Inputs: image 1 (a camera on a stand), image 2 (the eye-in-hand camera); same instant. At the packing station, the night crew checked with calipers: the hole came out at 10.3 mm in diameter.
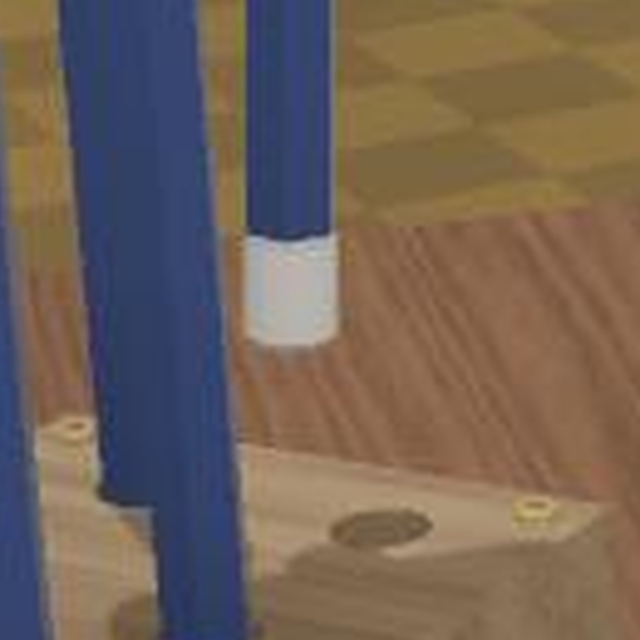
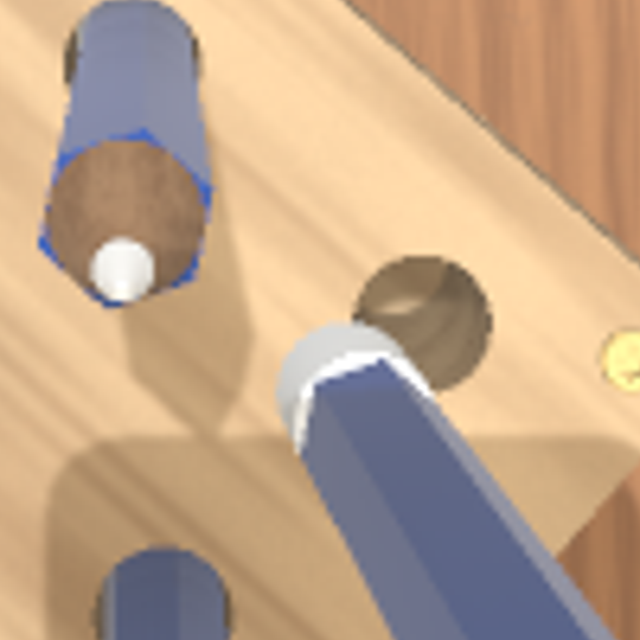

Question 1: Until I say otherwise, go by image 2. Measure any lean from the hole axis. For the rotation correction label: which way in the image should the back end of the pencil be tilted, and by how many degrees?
Left, 4°
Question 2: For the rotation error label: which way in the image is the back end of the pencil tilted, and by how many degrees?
Right, 4°
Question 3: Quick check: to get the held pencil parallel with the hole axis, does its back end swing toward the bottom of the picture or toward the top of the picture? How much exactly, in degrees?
0 degrees
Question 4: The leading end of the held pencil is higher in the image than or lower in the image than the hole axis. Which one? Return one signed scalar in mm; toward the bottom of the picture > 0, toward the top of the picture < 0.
-0.1
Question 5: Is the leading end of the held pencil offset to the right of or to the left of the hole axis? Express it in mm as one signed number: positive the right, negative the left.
-7.3
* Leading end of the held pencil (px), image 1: x=290, y=339
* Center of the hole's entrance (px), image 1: x=380, y=528
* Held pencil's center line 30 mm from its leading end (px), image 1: x=290, y=47
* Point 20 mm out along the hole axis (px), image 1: x=366, y=342
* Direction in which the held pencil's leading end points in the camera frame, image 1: [-0.06, 0.96, 0.28]
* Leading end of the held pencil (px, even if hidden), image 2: x=343, y=388
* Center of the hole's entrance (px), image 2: x=422, y=324
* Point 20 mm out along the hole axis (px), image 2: x=451, y=386
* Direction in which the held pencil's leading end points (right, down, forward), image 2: [-0.07, 0.03, 1.00]
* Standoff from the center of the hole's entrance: 21.2 mm
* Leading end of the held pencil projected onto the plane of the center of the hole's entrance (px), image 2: x=323, y=322
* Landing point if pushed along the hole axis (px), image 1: x=306, y=537
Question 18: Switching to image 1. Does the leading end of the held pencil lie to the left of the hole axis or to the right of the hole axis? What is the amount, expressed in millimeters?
Left, 7.3 mm
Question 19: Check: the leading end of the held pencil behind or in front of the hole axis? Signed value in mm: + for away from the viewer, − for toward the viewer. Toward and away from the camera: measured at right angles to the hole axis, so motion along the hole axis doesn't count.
-0.6
